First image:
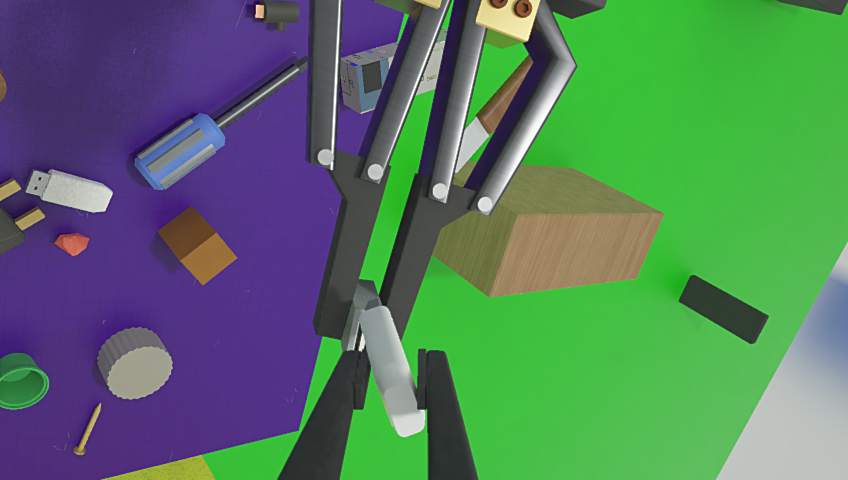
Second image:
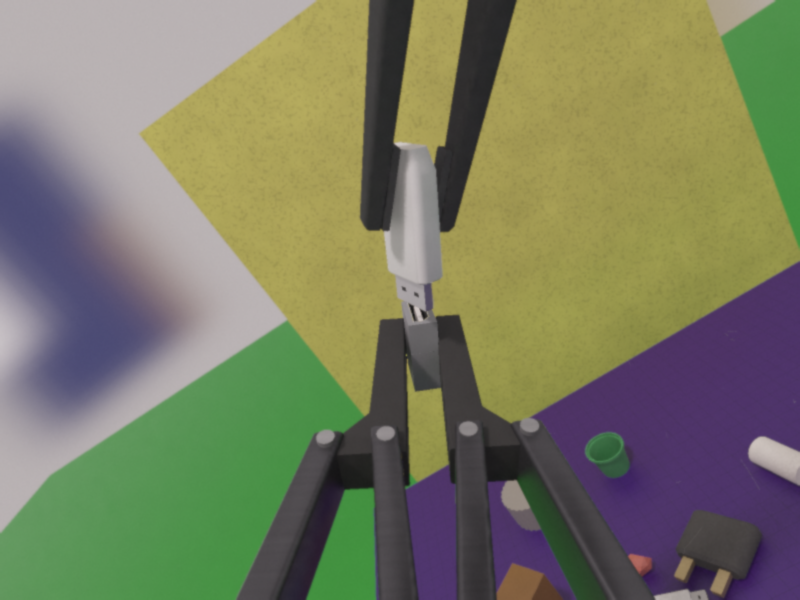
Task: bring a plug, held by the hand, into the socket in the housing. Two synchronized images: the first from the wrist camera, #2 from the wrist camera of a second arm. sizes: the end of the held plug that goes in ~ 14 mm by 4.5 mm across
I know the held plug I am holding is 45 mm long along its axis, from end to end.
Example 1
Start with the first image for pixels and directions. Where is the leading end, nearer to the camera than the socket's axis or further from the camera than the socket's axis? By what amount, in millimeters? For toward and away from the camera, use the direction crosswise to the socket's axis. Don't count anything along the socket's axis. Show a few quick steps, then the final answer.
The first image: leading end at (376, 320), socket at (364, 337)
The second image: leading end at (417, 302), socket at (418, 311)
Let g be the gap along the axis, d the offset away from the first image's camera, and s the offset to the right in the first image
s ≈ 4.9 mm
In the first image it looks -3.7 mm out along the axis: 0.48 g + 0.87 d - 0.02 s = -3.7
In the second image it looks 2.5 mm out along the axis: 0.9 g + 0.37 d - 0.22 s = 2.5
Solving: g = 7.3 mm, d = -8.2 mm
Final answer: 8.2 mm nearer

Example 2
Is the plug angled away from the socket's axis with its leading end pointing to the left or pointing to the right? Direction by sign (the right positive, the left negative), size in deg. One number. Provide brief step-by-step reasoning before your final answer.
Leading end at (376, 320)
30 mm back along its center line: (393, 375)
If it were straight, that would be at (393, 375)
The difference has a component of 0.0 px to the right
At about 4.07 px/mm, that's 0.0 / 4.07 = 0.0 mm
Its rear end leans asin(0.0 / 30) = 0° that way
Final answer: 0

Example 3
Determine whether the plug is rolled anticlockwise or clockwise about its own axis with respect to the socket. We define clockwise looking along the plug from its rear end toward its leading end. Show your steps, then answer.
Across its leading end, its midline runs from (369, 323) to (384, 318)
Matched to the socket, that would run from (369, 320) to (384, 321)
So it's rolled about 29° anticlockwise
Final answer: anticlockwise
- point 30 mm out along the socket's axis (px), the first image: (378, 392)
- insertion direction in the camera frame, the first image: [-0.20, -0.35, 0.92]
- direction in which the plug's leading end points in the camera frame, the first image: [-0.20, -0.35, 0.92]
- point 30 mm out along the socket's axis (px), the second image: (410, 219)
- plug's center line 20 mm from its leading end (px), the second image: (411, 238)
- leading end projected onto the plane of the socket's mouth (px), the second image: (419, 324)
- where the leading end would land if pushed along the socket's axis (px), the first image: (373, 309)

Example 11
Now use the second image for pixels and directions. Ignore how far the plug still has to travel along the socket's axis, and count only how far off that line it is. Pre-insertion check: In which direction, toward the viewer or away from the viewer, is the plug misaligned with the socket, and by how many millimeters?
Toward the viewer, 9.5 mm

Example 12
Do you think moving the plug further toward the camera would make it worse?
Yes
